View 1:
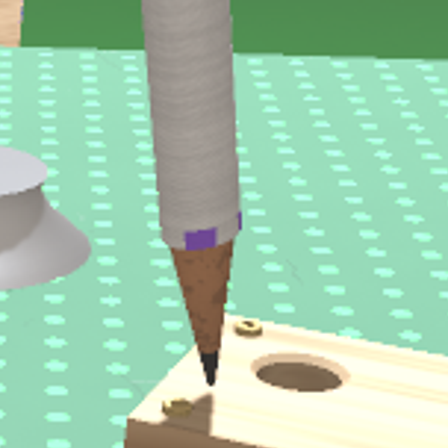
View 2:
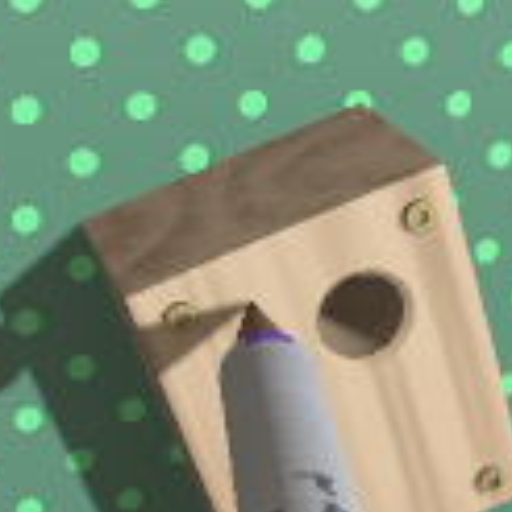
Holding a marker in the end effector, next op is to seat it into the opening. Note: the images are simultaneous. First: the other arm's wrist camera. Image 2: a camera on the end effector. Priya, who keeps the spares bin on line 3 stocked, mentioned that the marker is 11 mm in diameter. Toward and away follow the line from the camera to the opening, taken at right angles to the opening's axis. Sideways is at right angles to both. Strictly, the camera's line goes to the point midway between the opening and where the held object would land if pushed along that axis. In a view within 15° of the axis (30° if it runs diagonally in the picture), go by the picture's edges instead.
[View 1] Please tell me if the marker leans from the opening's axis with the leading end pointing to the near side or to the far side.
Far side

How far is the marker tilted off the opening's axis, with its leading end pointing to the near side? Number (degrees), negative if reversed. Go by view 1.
-8

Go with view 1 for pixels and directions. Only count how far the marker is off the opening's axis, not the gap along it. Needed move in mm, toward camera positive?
-11 mm

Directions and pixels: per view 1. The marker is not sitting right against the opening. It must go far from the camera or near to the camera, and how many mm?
Far from the camera, by 11 mm.
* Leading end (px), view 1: (211, 384)
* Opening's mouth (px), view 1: (299, 371)
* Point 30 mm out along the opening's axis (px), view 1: (336, 172)
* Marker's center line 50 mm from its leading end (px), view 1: (188, 48)
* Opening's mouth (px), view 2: (363, 319)
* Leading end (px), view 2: (251, 305)
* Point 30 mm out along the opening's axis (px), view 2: (455, 423)
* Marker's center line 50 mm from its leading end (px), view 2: (289, 476)
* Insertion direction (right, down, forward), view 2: [-0.22, -0.56, 0.80]
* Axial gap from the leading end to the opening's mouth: 0.1 cm
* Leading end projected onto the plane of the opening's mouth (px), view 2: (248, 302)
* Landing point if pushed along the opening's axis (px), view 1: (210, 391)
